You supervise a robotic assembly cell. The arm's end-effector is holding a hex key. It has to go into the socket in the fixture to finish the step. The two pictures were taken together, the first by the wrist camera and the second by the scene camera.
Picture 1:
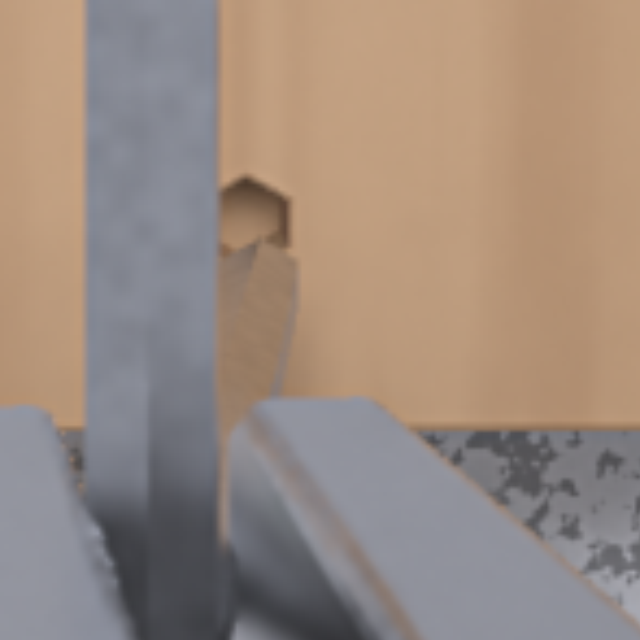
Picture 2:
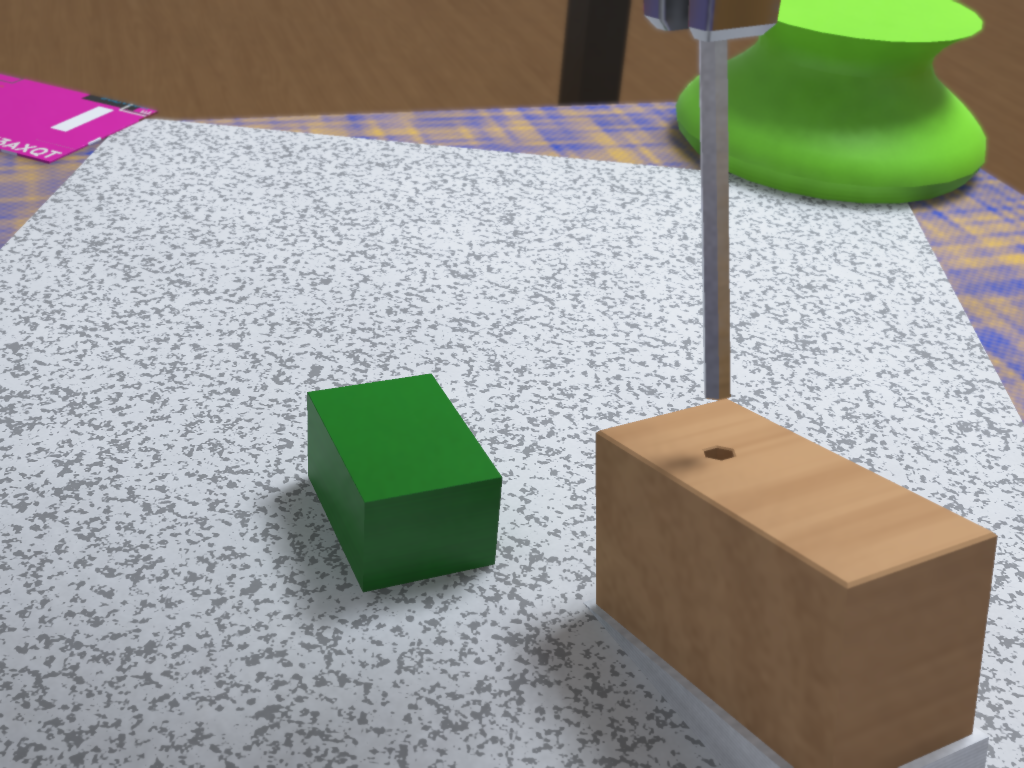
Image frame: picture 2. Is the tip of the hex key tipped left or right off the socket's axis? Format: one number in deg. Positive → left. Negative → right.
-3

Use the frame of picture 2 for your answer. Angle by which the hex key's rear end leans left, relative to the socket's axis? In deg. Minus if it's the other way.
3

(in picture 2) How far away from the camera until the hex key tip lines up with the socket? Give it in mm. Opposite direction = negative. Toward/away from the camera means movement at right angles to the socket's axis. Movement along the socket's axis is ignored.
0

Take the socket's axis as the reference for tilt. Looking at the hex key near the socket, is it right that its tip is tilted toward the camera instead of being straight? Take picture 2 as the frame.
Yes

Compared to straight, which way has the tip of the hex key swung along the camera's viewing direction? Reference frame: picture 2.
Toward the camera

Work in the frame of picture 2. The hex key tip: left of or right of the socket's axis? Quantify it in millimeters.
Left, 1 mm
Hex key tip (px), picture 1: (260, 280)
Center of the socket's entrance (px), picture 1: (246, 226)
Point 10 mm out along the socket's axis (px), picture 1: (261, 266)
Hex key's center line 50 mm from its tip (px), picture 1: (194, 529)
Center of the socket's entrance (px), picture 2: (719, 452)
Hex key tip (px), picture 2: (717, 397)
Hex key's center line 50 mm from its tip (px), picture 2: (713, 75)
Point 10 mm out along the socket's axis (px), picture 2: (721, 395)
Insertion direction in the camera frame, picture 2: [0.02, 0.93, 0.36]
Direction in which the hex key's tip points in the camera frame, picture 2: [0.05, 0.97, 0.23]
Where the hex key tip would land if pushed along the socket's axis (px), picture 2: (715, 453)
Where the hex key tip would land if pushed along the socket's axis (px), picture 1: (246, 239)

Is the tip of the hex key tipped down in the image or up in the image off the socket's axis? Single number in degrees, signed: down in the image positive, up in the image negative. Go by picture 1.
2
